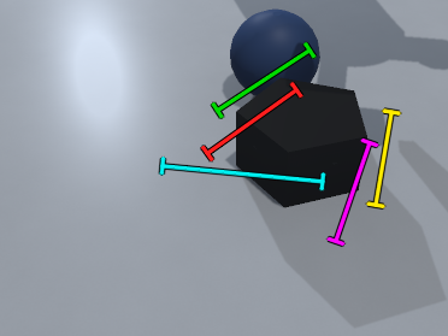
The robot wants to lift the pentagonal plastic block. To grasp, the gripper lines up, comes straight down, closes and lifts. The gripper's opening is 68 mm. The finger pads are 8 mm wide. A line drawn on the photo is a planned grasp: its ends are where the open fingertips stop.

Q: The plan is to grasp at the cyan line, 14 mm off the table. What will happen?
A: A finger hits the pentagonal plastic block on the way in.
